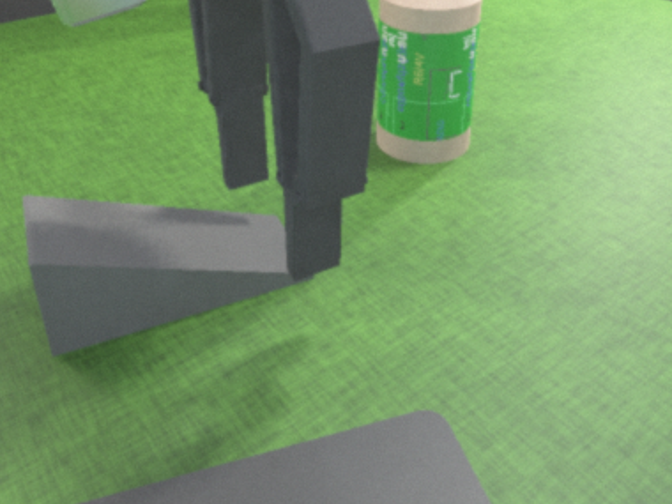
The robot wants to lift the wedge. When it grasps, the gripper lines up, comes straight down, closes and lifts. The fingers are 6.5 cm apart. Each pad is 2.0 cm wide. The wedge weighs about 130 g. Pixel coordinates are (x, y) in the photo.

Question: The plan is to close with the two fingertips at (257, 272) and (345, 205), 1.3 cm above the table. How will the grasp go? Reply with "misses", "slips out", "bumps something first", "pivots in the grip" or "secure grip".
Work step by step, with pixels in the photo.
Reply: Way in: a finger hits the wedge at (227, 264).
Answer: bumps something first
